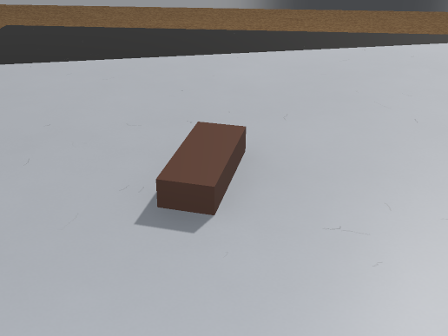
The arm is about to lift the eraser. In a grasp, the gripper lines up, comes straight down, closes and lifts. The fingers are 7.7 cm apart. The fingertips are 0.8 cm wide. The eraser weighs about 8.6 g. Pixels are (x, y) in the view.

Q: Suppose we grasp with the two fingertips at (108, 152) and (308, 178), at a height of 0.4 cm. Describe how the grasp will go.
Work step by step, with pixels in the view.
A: Way in: clear.
The fingers overlap it by 0.7 cm from their tips.
Width at the pads: 1.9 cm
Once gripped, the pads press on it head-on.
Weight: about 8.6 g
Center of mass: (205, 163), 0.1 cm horizontally from the middle of where it's gripped
The pads can hold that.
Answer: It's held firmly, and lifts cleanly.
